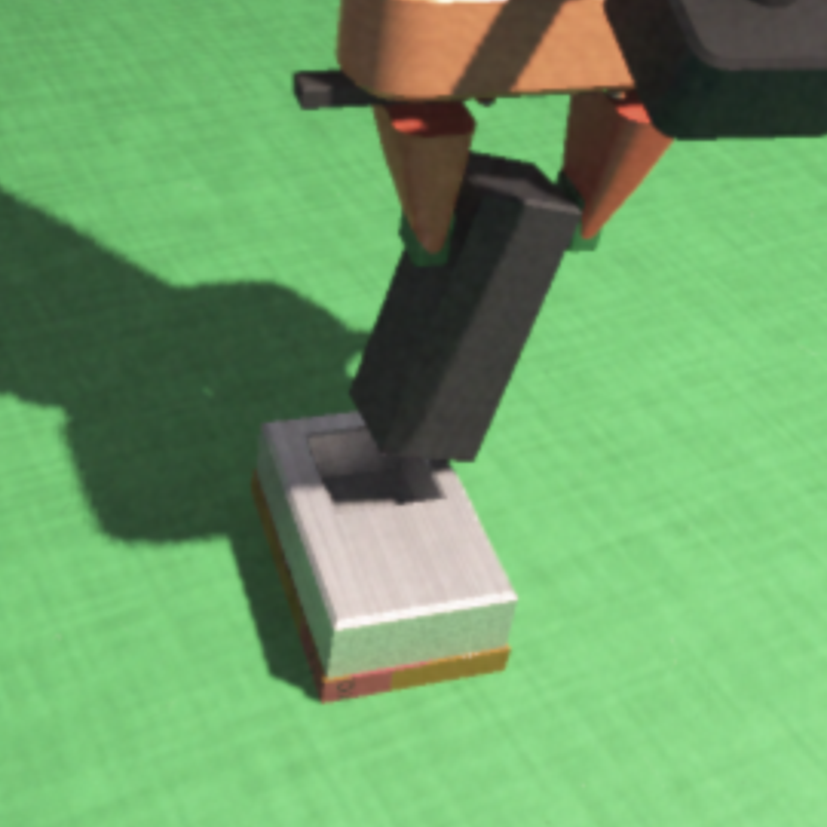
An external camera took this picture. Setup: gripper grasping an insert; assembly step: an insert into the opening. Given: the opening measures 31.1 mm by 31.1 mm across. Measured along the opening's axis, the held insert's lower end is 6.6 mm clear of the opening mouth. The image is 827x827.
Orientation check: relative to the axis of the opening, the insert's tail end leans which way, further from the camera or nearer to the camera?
further

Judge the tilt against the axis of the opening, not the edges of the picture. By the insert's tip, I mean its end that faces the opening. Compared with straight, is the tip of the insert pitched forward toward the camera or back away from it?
The tip is pitched forward toward the camera.

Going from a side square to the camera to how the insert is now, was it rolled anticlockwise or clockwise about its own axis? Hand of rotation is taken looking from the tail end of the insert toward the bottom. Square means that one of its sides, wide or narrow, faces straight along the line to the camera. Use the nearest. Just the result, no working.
anticlockwise

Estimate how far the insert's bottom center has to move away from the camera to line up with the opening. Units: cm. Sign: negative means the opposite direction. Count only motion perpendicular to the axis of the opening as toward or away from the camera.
-0.97

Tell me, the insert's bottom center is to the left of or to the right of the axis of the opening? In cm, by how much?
0.84 cm right

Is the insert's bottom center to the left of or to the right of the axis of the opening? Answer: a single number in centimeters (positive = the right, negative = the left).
0.84

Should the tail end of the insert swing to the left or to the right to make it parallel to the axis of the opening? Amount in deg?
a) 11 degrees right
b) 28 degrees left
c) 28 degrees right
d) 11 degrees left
d

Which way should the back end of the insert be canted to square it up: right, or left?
It should be canted left.

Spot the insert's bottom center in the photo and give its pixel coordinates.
(409, 430)

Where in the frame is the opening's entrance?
(373, 465)

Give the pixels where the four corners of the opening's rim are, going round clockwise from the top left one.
(307, 435), (408, 422), (443, 496), (336, 511)

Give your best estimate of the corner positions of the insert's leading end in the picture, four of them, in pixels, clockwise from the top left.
(351, 399), (434, 408), (467, 462), (381, 454)

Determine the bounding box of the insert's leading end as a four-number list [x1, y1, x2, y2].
[351, 399, 467, 462]

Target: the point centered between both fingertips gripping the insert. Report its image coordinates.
(498, 242)

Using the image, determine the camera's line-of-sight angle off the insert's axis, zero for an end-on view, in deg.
61

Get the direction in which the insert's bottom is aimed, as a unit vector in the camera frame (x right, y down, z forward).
[-0.31, 0.86, 0.41]

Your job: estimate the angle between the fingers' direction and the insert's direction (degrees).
17

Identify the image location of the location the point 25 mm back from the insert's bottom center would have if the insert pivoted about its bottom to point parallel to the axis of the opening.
(420, 363)

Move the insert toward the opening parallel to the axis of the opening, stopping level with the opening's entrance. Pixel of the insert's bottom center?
(406, 447)
